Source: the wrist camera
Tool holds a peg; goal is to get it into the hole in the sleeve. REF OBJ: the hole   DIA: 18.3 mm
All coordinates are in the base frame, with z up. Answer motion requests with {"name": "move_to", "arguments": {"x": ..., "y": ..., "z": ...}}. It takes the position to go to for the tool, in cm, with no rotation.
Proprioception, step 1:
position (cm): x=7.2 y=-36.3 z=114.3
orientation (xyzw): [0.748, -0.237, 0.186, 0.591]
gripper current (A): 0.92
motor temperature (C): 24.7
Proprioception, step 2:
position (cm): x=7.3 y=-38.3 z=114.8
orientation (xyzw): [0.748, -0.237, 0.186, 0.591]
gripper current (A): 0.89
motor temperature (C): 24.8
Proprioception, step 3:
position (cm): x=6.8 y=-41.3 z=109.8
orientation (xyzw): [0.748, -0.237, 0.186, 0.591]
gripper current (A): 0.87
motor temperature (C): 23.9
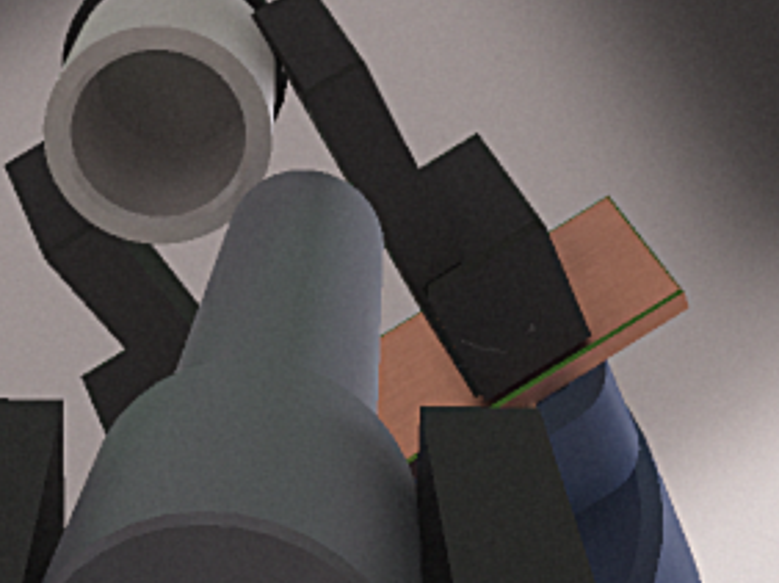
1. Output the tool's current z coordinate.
109.8
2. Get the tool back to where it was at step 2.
{"name": "move_to", "arguments": {"x": 7.3, "y": -38.3, "z": 114.8}}
